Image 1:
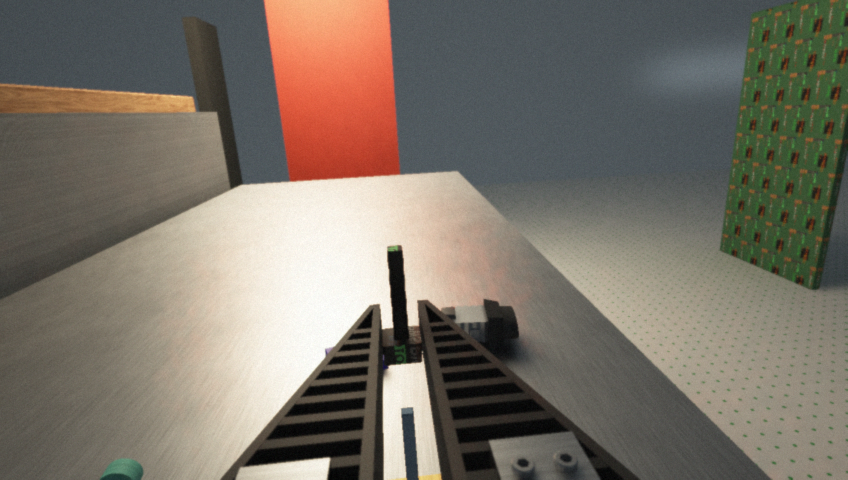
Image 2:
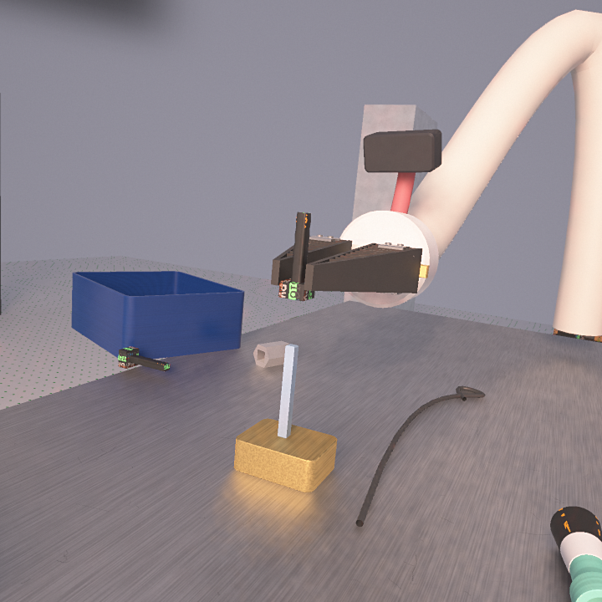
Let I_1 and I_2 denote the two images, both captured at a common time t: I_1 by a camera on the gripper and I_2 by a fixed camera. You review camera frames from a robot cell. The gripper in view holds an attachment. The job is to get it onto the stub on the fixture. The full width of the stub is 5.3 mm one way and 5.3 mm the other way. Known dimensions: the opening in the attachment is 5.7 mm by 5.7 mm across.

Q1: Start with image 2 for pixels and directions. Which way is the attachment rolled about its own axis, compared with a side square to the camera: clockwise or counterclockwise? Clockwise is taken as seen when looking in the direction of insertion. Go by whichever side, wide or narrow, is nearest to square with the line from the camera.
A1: Clockwise
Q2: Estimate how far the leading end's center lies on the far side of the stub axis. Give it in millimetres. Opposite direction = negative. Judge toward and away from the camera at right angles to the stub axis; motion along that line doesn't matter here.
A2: 0.0
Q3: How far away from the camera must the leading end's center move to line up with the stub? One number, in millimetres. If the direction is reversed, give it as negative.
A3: 0.0
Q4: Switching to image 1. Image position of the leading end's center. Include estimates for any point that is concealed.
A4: (402,354)
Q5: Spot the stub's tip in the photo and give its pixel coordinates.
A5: (407,410)
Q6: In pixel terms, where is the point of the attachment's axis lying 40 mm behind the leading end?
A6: (395,258)
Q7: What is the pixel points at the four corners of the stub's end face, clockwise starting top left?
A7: (401,407), (411,406), (412,413), (402,414)
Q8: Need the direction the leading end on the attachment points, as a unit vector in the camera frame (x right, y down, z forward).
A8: [0.06, 0.96, 0.28]
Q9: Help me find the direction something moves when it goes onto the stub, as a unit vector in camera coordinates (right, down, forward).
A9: [0.06, 0.96, 0.28]
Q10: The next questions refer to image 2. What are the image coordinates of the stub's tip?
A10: (292,345)
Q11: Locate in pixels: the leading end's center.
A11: (296,297)
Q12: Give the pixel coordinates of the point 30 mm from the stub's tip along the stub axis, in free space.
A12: (297,289)
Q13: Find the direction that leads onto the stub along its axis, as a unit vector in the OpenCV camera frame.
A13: [-0.09, 0.98, 0.17]
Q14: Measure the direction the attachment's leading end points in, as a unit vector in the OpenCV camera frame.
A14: [-0.09, 0.98, 0.17]
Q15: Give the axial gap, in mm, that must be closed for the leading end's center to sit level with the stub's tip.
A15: 25.6 mm
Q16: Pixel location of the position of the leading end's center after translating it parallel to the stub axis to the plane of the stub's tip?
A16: (292,345)
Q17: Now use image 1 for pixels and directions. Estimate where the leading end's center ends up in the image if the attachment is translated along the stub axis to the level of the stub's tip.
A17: (407,410)
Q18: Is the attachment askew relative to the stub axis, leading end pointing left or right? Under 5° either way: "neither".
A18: neither
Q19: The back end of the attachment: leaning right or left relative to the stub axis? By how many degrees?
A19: 0°
